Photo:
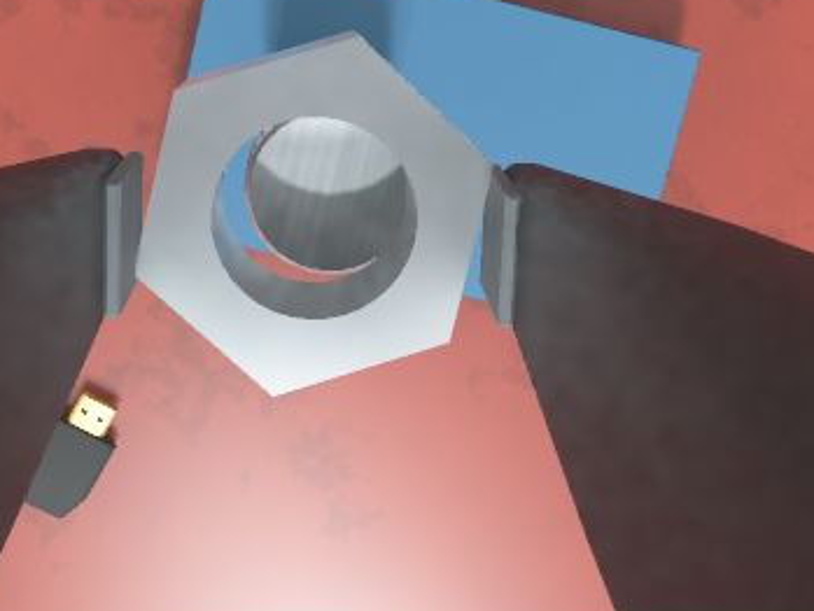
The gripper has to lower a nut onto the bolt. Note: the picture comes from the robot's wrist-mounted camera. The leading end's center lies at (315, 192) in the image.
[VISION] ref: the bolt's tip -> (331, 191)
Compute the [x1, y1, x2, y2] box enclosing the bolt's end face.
[250, 111, 412, 270]

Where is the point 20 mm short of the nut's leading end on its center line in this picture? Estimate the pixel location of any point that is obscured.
(315, 218)

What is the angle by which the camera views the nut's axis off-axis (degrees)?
9°

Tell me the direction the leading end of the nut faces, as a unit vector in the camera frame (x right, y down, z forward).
[-0.11, -0.15, 0.98]

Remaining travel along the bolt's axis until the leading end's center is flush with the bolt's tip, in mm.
Hard to tell when looking along the axis: about 0 to 15 mm. A side view would settle it.

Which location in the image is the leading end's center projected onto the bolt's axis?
(331, 193)

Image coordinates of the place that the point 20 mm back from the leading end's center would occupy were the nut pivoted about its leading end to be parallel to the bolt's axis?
(314, 223)

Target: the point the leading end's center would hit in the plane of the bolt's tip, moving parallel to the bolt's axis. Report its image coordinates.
(315, 191)

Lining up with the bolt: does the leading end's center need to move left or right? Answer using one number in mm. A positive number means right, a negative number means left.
2

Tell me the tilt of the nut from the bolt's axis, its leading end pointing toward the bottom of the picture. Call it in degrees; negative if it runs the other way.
2

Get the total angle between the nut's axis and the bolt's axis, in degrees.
2°
